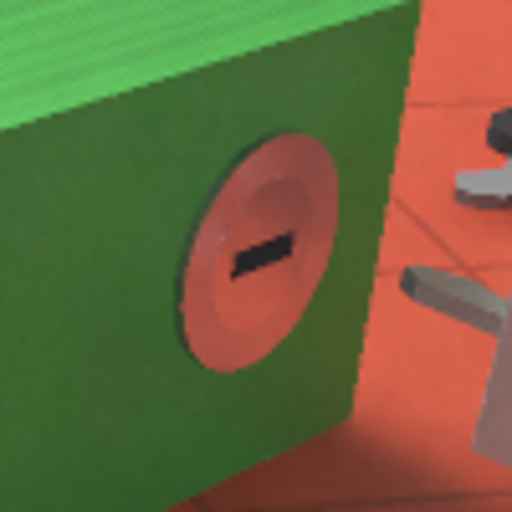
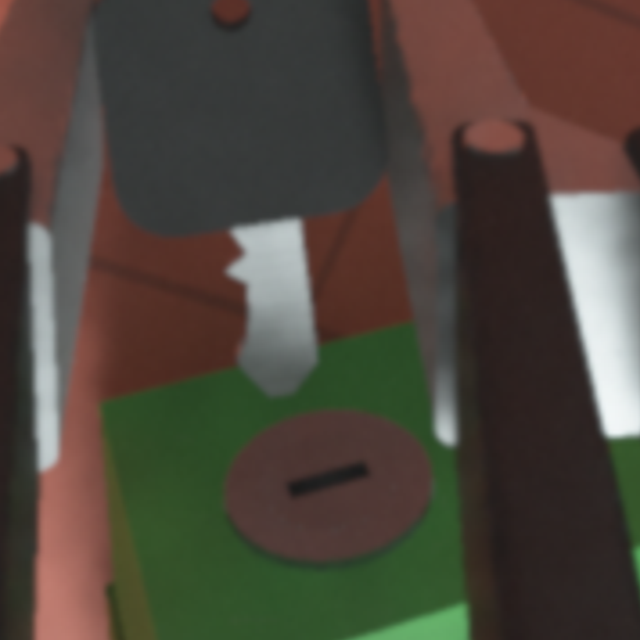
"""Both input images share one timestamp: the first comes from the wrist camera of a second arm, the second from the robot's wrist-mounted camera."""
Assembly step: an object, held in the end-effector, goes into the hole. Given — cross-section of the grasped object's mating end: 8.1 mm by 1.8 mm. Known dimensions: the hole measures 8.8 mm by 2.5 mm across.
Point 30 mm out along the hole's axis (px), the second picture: [309, 208]
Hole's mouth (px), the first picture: [262, 254]
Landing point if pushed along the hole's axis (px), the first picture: [296, 228]
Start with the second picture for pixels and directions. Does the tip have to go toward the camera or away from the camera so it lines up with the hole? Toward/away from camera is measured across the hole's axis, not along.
Away
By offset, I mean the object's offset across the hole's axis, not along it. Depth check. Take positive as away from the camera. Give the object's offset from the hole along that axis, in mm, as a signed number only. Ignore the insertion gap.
-2
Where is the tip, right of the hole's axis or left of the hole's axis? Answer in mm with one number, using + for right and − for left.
-4
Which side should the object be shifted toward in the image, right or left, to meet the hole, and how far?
Right, 4 mm
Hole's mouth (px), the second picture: [328, 479]
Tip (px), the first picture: [408, 275]
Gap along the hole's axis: 12 mm
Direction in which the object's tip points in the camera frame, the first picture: [-0.76, -0.43, 0.49]
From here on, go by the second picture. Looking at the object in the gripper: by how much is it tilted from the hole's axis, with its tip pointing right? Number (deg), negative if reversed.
3
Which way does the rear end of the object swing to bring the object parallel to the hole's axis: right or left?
Right
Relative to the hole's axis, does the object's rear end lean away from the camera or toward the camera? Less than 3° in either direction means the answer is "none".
none
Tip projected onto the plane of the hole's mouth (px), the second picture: [289, 500]
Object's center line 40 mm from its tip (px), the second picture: [231, 12]
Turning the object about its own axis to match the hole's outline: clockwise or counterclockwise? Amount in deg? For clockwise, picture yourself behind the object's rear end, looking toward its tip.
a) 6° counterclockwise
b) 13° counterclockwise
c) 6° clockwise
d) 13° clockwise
b
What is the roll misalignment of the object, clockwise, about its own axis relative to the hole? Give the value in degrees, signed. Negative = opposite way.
13
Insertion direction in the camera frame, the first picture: [-0.73, -0.42, 0.54]
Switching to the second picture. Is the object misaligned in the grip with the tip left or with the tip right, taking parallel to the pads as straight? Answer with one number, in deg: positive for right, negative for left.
6
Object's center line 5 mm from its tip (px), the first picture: [457, 296]
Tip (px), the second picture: [281, 389]
